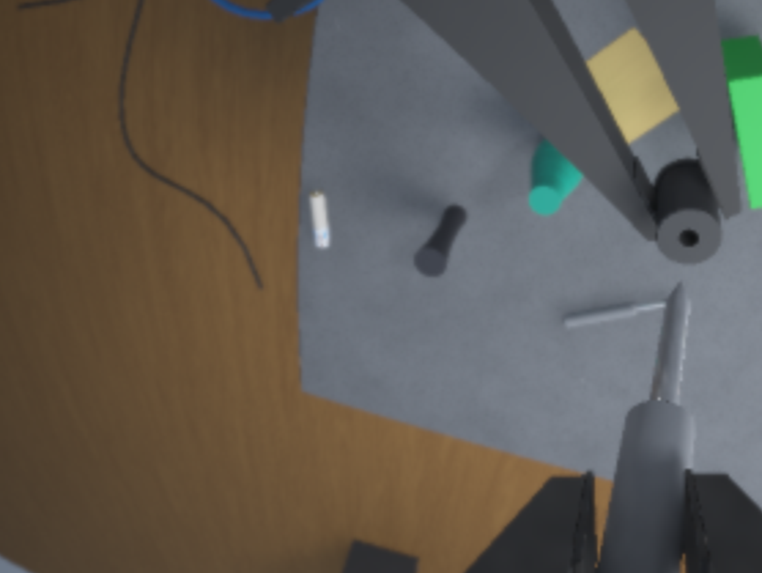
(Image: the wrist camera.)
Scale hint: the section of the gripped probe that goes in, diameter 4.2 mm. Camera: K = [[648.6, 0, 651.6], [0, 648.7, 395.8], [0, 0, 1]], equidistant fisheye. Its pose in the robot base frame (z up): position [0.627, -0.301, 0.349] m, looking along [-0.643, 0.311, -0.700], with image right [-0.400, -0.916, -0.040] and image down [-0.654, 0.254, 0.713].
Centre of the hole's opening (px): [688, 238]
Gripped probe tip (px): [680, 282]
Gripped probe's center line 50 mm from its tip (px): [645, 523]
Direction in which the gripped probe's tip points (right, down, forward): [0.12, -0.72, 0.68]
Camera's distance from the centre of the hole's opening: 15.3 cm
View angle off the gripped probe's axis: 36 degrees
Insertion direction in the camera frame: [0.04, -0.72, 0.69]
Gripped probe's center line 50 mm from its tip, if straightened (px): [678, 524]
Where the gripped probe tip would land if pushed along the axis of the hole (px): [680, 187]
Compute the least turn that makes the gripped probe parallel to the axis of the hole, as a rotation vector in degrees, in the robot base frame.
[4, -2, 0]
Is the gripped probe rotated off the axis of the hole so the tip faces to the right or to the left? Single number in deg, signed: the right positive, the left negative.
5
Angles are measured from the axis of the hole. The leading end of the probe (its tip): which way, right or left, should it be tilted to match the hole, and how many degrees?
Left, 5°
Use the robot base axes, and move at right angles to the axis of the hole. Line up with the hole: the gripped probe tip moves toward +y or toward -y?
+y
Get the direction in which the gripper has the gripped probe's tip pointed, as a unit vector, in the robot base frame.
[-0.02, -0.08, -1.00]
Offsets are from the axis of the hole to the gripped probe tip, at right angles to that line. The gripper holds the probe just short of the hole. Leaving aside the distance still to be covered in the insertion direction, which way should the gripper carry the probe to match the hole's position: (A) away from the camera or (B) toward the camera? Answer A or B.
A
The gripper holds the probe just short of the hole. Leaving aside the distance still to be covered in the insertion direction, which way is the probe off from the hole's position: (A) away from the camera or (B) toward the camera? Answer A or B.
B
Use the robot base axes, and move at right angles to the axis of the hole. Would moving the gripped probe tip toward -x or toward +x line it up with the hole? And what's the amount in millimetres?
-x, 13.3 mm
